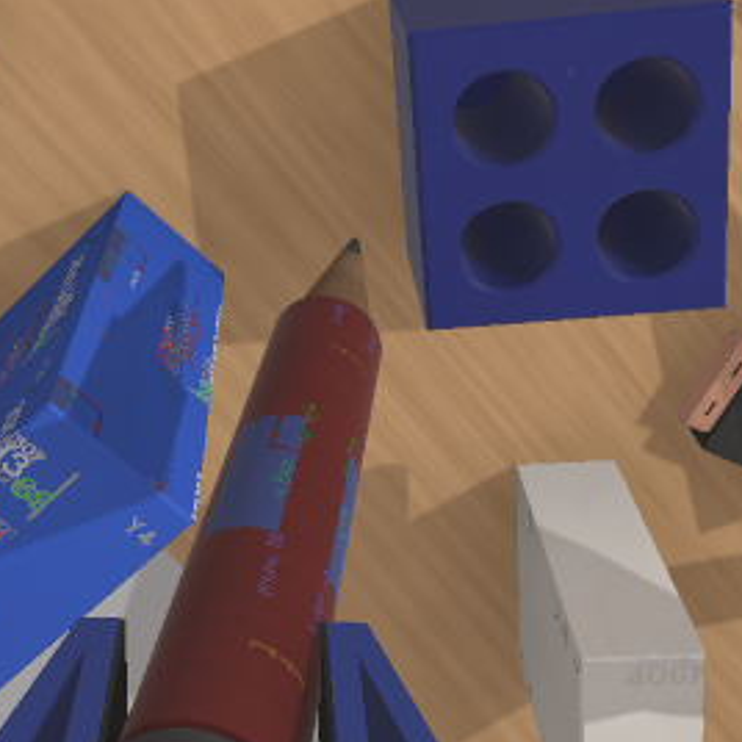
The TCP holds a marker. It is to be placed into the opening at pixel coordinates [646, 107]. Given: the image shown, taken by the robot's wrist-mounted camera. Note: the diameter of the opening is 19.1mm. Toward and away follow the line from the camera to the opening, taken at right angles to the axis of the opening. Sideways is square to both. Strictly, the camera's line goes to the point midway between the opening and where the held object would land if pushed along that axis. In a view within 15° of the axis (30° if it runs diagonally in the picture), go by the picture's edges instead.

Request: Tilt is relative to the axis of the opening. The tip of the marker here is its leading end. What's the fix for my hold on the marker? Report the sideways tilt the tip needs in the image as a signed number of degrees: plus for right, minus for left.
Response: -9.5°

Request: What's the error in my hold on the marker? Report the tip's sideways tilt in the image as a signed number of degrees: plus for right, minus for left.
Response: 9.5°
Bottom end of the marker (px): x=354, y=241
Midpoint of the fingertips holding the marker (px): x=222, y=669
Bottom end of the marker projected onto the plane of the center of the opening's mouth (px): x=354, y=236
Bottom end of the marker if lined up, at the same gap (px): x=650, y=111
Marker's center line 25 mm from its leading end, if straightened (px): x=363, y=303
